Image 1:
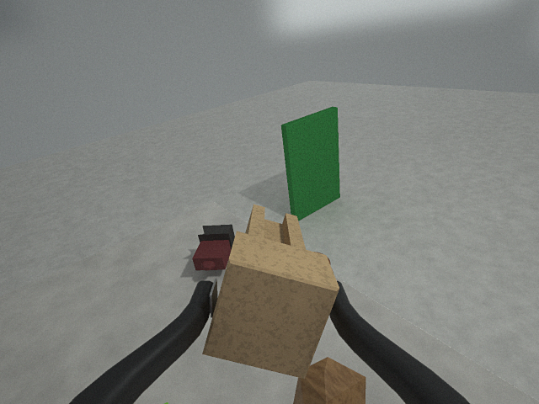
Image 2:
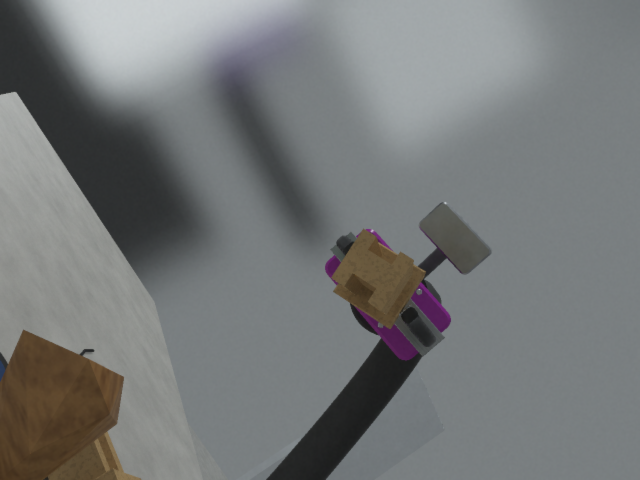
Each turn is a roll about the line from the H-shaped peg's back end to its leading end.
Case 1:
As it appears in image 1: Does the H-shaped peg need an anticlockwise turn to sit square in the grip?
yes

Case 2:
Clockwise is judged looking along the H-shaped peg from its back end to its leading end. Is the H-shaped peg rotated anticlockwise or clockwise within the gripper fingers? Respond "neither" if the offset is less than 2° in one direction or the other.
clockwise

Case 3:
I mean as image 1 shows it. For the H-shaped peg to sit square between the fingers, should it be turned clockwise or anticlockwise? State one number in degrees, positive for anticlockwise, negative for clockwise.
16
